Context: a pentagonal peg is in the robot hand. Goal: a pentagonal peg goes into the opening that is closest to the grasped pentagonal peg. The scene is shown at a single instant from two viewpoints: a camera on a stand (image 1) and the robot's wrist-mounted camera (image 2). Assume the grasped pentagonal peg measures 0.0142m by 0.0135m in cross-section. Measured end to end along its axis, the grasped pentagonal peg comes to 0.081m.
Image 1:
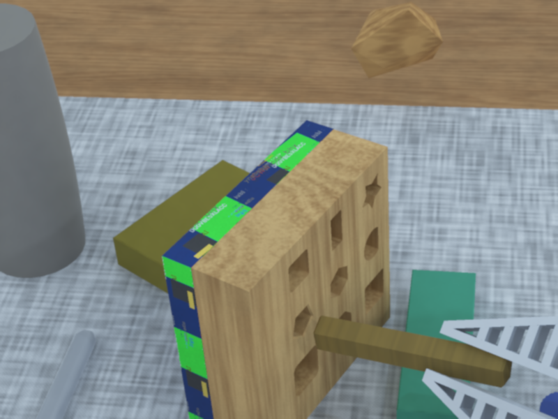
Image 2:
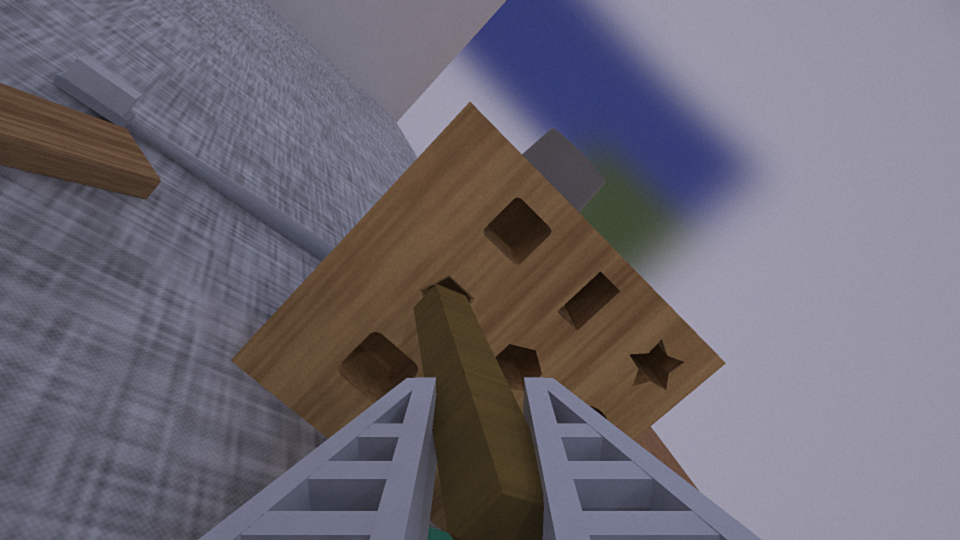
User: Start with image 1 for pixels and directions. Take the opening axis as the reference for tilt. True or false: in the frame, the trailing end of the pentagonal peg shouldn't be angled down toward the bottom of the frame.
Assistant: False

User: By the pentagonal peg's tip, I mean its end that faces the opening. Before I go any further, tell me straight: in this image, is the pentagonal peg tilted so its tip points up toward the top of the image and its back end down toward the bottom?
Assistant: No

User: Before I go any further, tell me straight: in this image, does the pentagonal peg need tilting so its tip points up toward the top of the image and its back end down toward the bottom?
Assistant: Yes

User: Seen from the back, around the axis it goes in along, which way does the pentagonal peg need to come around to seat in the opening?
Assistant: Clockwise

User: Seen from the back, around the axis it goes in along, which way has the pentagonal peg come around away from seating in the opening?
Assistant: Counterclockwise

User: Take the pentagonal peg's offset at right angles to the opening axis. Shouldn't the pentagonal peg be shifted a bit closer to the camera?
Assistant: No
